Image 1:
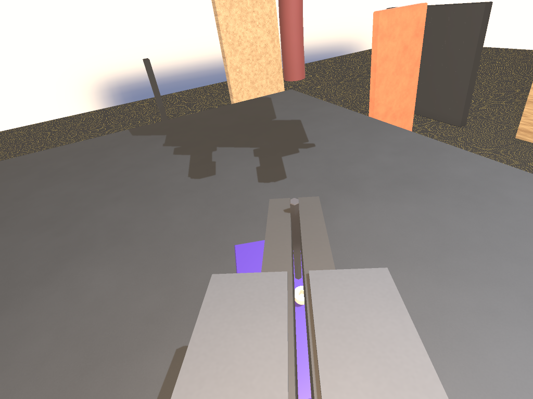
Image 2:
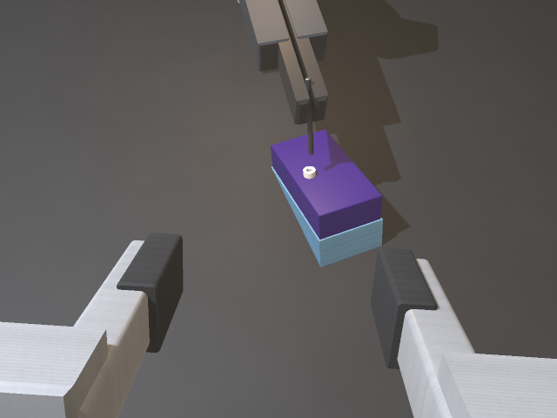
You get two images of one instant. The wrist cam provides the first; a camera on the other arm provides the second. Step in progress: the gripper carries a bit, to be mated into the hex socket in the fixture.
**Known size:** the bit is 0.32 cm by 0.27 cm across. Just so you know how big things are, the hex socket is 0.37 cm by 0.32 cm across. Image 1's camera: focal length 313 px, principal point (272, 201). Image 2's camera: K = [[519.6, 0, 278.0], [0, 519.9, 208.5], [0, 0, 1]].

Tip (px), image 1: (298, 276)
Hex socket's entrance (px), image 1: (301, 293)
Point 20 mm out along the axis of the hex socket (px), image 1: (300, 270)
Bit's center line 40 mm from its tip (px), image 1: (295, 216)
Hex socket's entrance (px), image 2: (309, 169)
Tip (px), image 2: (311, 153)
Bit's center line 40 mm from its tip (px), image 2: (308, 91)
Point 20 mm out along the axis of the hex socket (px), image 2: (307, 141)
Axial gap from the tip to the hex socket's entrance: 12.5 mm
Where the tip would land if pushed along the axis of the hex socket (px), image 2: (311, 171)
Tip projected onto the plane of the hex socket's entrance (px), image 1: (299, 290)

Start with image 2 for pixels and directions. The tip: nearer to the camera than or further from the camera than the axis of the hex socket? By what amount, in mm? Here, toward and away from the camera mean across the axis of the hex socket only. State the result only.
Nearer, 1.3 mm

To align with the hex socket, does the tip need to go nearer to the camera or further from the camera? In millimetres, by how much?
Further, 1.3 mm

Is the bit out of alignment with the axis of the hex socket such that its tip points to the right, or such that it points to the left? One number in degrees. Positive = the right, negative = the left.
0

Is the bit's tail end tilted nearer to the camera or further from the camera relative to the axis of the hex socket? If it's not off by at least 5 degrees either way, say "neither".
neither

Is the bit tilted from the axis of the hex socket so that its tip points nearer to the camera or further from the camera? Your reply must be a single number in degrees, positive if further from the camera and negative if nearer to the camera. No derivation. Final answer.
0

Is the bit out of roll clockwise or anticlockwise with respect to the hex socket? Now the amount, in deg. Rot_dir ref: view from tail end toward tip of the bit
Can't tell exactly from this view: probably between 25 degrees clockwise and 11 degrees anticlockwise. I'd look again from closer, or from another side.
